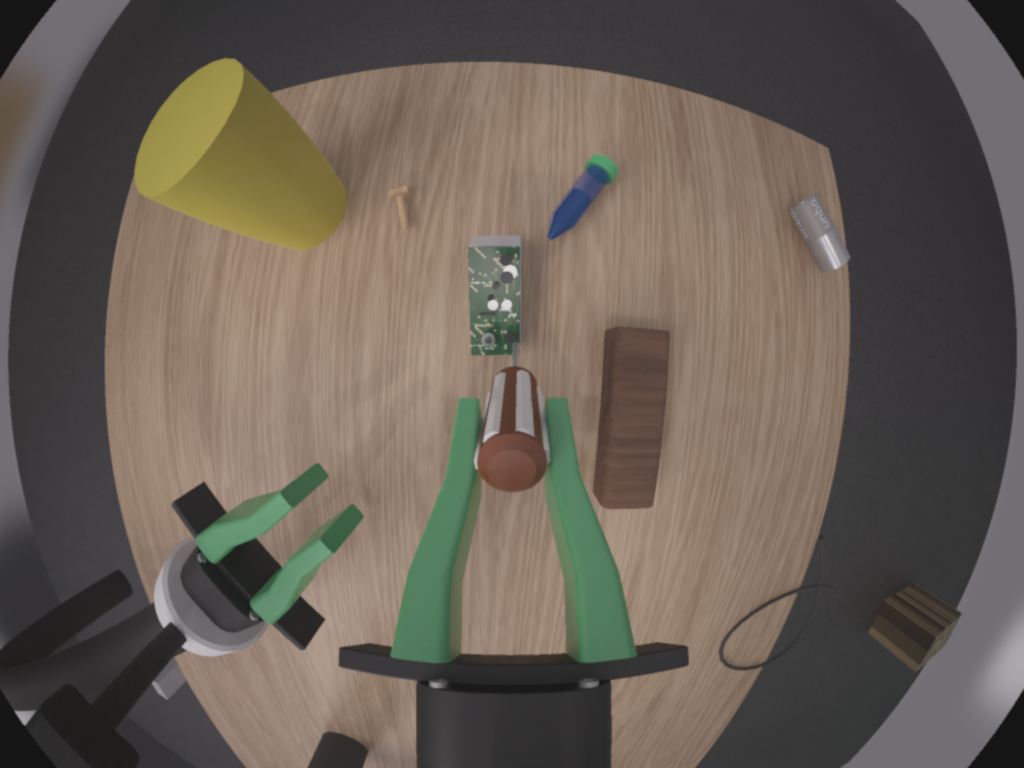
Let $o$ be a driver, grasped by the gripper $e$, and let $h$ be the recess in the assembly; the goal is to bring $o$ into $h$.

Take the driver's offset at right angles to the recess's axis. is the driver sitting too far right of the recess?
yes

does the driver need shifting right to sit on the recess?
no

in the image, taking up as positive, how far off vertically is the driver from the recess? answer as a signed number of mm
-3 mm

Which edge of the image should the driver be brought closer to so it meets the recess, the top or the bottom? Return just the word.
top

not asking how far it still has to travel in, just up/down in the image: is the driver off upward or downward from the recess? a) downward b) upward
a
